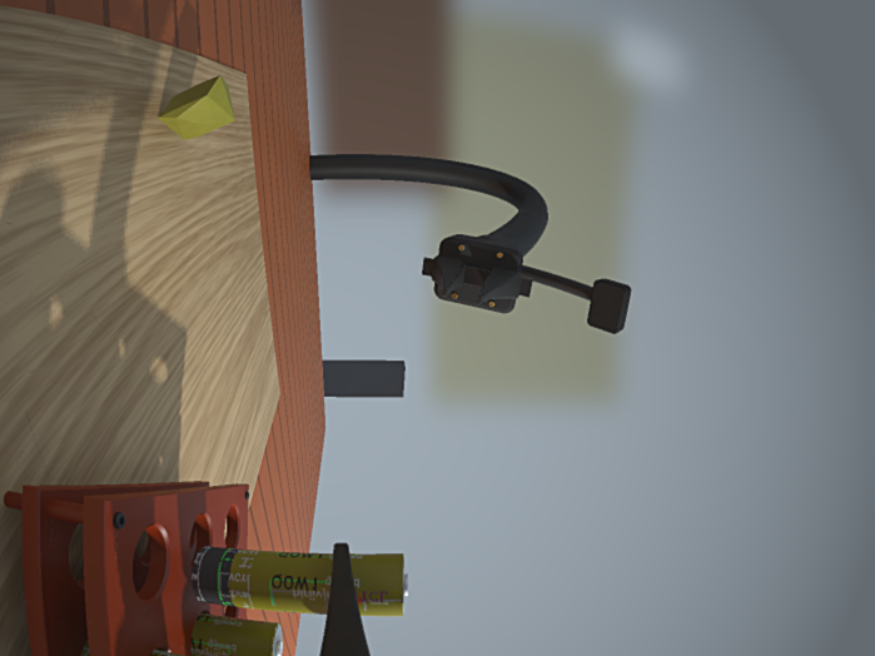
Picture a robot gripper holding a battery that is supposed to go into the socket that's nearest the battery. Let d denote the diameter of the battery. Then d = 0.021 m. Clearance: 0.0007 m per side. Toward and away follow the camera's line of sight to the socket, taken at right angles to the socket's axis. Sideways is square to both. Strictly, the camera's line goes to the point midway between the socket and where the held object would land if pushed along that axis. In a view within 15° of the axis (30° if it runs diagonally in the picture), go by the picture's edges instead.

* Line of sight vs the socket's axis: 69 degrees

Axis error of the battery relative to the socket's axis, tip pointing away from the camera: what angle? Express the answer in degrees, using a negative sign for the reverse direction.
7

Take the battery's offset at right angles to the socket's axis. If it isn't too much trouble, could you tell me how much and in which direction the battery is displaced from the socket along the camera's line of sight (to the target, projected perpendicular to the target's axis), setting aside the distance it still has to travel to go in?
4 mm toward the camera

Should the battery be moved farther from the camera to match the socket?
Yes
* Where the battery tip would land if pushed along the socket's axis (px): (194, 572)

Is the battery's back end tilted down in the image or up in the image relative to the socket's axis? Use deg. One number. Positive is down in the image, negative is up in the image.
-1
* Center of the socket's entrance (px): (201, 543)
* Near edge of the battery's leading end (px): (191, 573)
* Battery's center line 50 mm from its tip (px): (342, 584)
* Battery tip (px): (205, 574)
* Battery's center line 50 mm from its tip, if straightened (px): (344, 586)
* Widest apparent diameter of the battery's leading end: 56 px
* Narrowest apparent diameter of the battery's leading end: 26 px
